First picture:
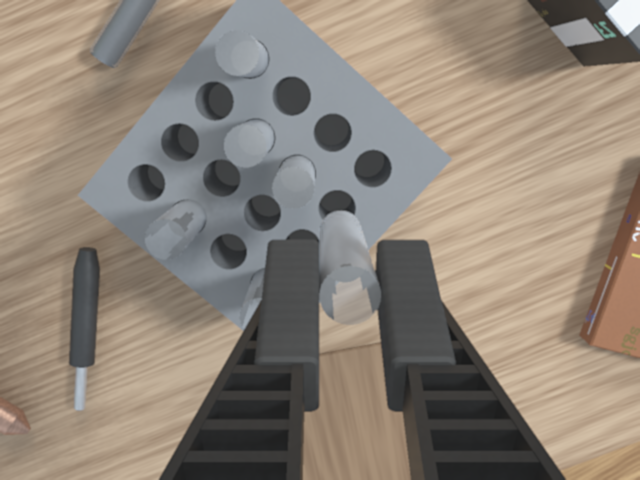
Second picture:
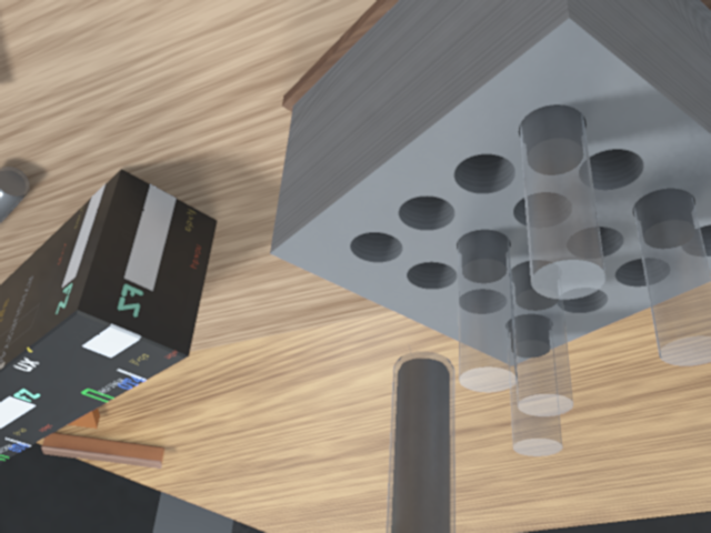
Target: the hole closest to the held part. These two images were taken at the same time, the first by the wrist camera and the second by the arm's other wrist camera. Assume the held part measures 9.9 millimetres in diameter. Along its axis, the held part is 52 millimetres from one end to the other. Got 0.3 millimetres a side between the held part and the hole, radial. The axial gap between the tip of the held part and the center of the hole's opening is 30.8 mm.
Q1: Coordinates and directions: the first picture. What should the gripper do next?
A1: It's lined up and straight, so slide it straight in.
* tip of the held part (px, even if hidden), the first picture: (340, 230)
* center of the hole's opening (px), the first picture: (337, 208)
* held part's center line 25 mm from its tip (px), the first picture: (344, 256)
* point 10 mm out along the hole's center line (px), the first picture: (338, 214)
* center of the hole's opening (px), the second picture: (426, 213)
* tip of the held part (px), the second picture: (423, 364)
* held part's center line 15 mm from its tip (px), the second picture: (422, 453)
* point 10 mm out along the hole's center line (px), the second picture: (425, 258)
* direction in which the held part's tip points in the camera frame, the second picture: [0.07, -0.83, 0.56]
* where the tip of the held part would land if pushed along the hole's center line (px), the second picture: (426, 213)
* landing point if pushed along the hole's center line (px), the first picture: (337, 208)
